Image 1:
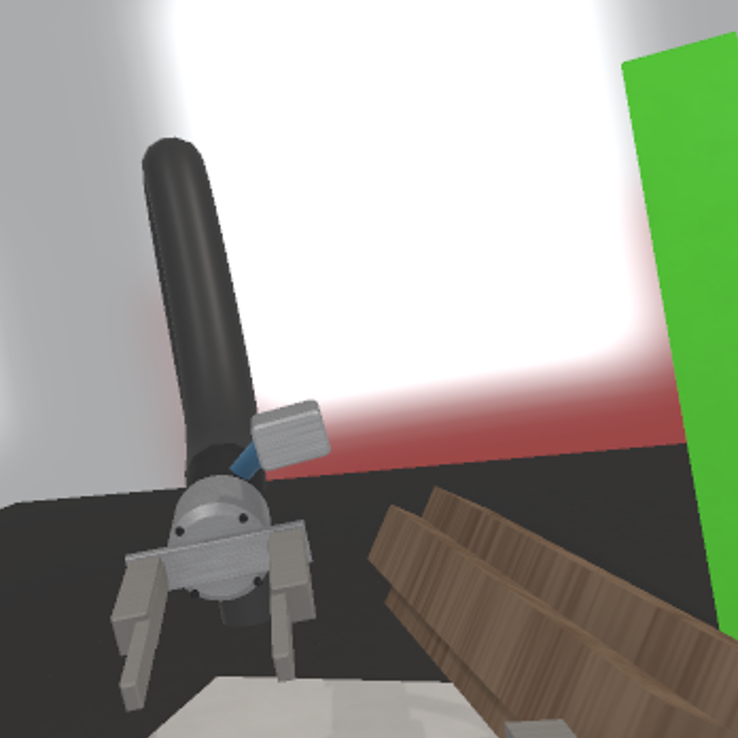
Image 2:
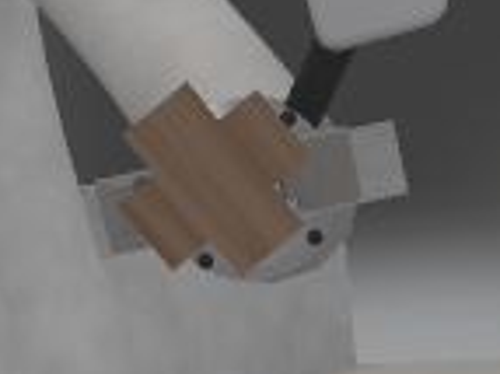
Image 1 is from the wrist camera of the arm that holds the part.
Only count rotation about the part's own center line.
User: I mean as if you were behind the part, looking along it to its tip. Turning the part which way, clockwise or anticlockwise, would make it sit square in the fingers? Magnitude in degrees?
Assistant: 27 degrees anticlockwise
